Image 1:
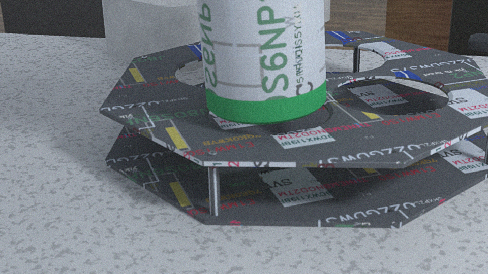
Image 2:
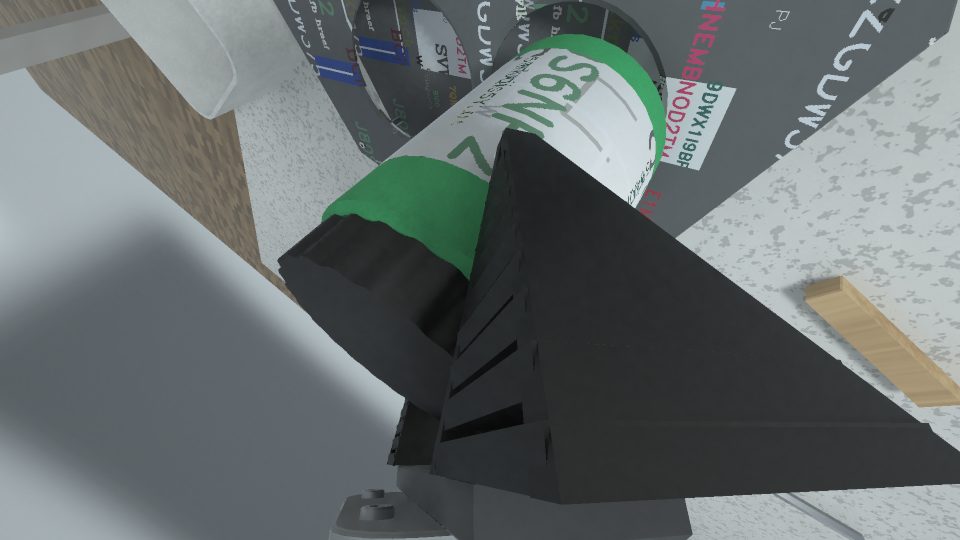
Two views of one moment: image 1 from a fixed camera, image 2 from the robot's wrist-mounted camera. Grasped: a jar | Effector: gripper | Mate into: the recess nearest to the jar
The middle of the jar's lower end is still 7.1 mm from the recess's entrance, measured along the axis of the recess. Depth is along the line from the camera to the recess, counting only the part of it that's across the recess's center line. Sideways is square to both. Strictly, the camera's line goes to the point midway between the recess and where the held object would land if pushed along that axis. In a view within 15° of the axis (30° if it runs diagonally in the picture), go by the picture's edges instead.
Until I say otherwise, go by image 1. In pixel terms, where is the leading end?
(266, 102)
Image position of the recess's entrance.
(268, 109)
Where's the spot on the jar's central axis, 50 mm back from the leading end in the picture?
(260, 9)
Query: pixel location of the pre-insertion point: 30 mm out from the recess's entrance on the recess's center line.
(268, 56)
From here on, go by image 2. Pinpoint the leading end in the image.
(572, 131)
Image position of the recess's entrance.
(564, 109)
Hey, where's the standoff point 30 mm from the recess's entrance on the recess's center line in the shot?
(527, 148)
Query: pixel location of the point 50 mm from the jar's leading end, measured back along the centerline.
(502, 215)
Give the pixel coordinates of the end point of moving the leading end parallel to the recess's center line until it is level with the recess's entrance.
(579, 122)
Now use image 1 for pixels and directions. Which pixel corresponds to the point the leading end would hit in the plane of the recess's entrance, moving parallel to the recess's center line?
(266, 115)
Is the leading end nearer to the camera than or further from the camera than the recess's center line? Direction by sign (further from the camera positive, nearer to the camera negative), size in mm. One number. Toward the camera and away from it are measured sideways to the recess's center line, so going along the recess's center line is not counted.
-7.4
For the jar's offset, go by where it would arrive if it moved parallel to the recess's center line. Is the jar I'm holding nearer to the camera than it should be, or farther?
It's nearer than it should be.
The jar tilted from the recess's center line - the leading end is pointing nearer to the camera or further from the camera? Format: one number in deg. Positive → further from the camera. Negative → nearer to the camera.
0
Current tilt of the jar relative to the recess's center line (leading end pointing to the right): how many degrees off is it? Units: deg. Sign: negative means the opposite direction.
3
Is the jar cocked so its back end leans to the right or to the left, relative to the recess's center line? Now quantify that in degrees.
Left, 3°
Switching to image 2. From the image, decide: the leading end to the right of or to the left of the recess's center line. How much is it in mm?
Right, 7.4 mm
